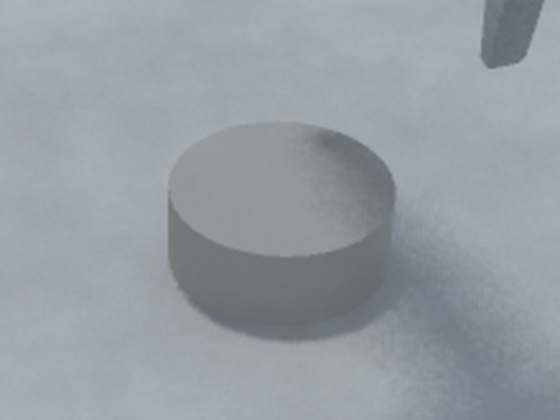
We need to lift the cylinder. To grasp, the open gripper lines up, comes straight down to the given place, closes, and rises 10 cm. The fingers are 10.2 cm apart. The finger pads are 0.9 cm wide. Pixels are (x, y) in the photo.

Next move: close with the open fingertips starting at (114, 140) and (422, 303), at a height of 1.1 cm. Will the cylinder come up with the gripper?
Yes
